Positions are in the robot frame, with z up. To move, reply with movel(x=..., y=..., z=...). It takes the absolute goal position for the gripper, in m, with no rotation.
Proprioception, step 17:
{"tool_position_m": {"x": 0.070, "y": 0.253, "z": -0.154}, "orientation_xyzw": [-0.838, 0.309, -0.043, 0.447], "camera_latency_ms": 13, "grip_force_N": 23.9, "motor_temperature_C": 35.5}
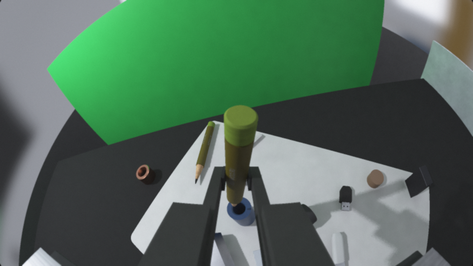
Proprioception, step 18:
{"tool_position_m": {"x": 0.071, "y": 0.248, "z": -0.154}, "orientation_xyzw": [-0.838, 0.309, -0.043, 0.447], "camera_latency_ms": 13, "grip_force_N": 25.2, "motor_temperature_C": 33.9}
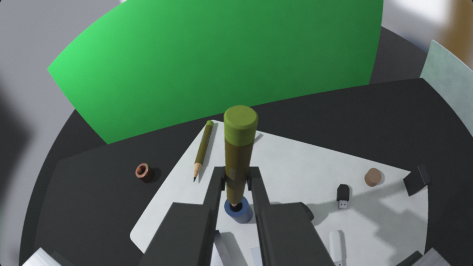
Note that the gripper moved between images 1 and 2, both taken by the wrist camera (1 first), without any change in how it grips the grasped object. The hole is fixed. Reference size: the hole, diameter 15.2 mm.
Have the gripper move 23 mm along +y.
movel(x=0.071, y=0.271, z=-0.154)
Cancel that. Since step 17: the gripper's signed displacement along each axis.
{"x": 0.001, "y": -0.005, "z": 0.000}
